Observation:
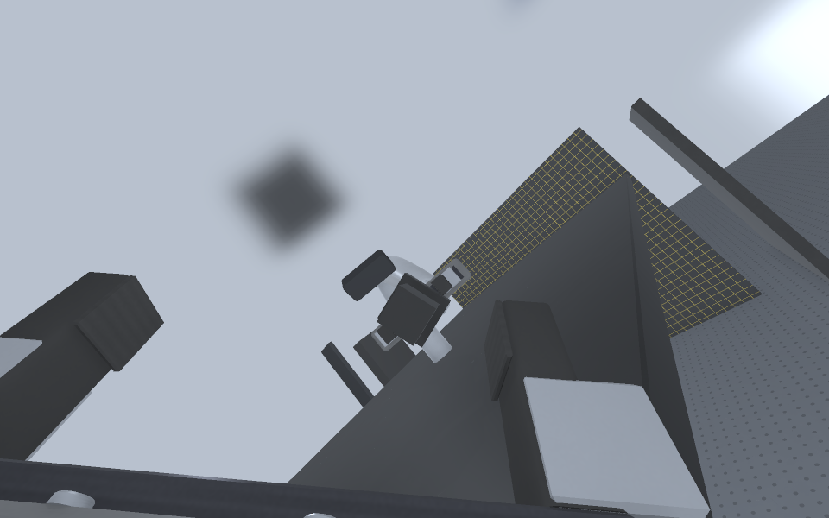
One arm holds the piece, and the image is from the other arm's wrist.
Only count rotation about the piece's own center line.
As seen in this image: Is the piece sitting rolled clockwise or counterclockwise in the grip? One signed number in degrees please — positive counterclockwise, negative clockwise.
+16.7
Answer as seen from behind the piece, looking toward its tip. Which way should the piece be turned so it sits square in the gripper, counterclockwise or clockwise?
Counterclockwise
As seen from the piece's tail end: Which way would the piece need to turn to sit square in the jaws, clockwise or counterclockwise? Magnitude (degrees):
Counterclockwise, 16.7 degrees
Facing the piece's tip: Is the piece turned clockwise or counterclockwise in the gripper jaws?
Counterclockwise
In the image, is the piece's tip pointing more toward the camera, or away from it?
Toward
